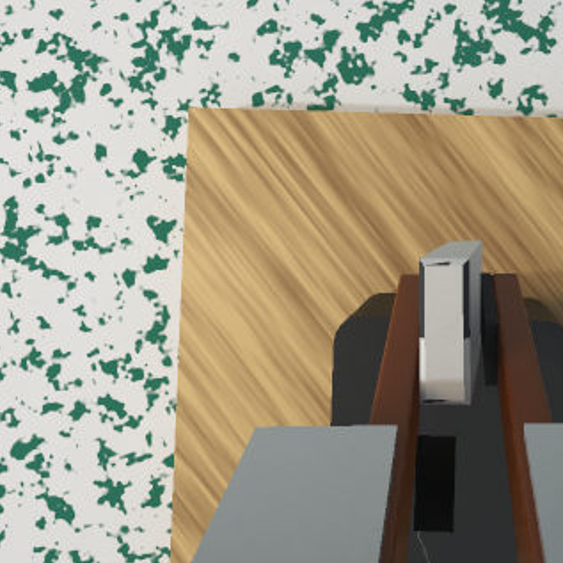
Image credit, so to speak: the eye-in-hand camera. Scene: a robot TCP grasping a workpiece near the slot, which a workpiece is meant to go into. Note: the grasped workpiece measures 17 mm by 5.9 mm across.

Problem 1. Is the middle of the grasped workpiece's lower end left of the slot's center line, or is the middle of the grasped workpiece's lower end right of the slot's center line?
Right
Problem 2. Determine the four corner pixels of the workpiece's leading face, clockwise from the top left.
[453, 244], [478, 244], [479, 328], [455, 328]
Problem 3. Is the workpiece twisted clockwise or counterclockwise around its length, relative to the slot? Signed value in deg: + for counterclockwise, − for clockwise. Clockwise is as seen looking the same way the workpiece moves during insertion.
+2.4
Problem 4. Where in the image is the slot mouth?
[434, 483]
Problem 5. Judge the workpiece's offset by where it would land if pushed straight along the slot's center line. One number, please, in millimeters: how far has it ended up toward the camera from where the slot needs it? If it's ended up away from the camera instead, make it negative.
+41.1 mm
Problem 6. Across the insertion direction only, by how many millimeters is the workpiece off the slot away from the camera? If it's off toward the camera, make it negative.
-41.1 mm
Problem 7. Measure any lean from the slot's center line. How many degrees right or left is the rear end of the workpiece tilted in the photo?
4.6° left.
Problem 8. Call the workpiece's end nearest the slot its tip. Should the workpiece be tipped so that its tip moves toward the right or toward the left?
Its tip should move toward the left.
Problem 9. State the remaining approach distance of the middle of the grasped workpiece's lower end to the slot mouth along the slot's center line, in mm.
10.2 mm
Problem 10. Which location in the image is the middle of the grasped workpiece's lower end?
[466, 286]
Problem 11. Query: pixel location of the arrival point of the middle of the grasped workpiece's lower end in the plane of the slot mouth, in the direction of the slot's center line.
[465, 280]
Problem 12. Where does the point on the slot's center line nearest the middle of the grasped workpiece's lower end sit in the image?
[432, 510]
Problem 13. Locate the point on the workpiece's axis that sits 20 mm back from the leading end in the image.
[457, 304]
